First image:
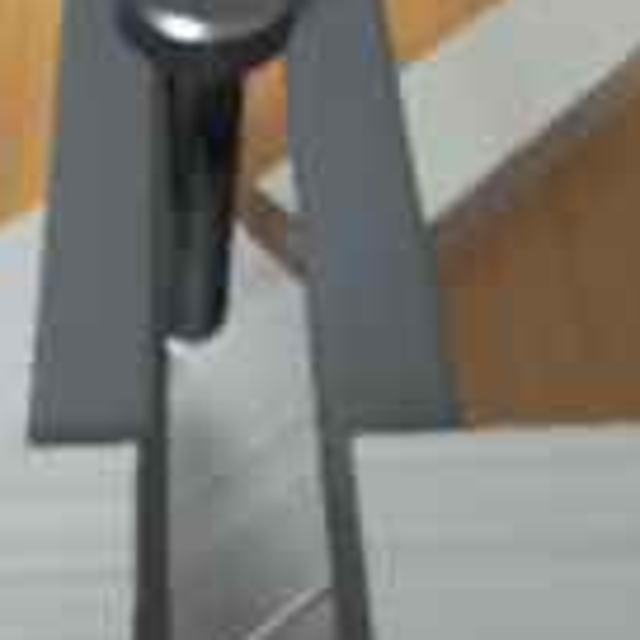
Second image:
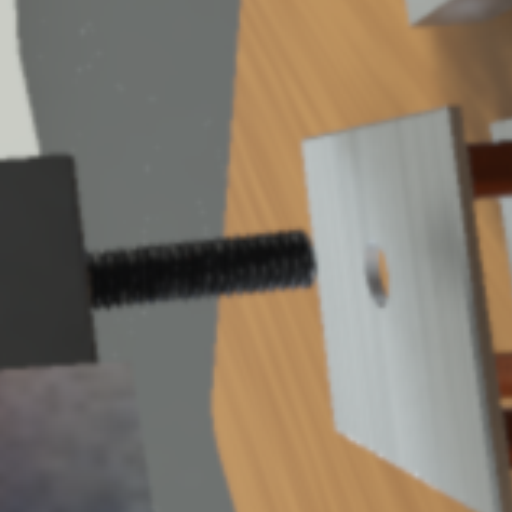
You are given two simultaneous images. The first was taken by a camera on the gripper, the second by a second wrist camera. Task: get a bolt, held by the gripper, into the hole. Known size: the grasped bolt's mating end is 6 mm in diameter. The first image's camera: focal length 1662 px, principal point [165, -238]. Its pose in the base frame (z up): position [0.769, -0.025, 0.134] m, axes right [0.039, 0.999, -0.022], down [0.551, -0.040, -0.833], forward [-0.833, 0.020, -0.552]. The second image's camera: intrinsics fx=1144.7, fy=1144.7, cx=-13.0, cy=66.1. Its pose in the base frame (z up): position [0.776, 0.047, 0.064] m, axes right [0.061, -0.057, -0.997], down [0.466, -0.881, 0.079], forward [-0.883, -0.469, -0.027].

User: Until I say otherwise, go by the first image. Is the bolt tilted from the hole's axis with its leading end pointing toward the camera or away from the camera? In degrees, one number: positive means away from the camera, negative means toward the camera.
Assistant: +5
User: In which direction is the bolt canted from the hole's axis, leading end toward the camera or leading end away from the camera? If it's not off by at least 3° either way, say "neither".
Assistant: away
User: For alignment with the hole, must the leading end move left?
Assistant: yes
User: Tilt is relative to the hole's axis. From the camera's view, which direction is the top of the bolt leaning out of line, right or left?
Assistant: Right
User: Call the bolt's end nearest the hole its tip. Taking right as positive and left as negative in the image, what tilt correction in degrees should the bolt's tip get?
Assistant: 2°
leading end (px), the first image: [189, 312]
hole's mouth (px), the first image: [155, 374]
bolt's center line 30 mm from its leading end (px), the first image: [204, 37]
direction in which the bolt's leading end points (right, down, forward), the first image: [-0.02, 0.79, 0.62]
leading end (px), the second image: [305, 258]
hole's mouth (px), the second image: [376, 273]
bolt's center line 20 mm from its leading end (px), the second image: [104, 279]
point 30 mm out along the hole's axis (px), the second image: [73, 299]
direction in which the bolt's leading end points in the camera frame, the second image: [0.99, -0.08, 0.12]
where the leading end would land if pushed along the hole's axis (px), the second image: [379, 252]
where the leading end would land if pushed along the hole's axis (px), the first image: [190, 373]
